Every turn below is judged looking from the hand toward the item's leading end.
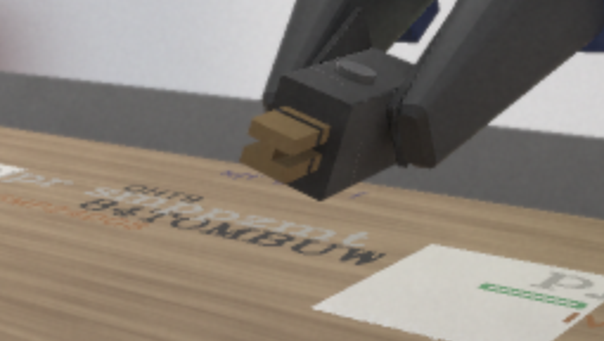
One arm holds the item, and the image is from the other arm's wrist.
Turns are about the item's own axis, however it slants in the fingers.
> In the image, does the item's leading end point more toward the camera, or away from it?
Toward

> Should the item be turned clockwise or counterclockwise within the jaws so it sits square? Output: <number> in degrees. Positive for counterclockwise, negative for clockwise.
-20
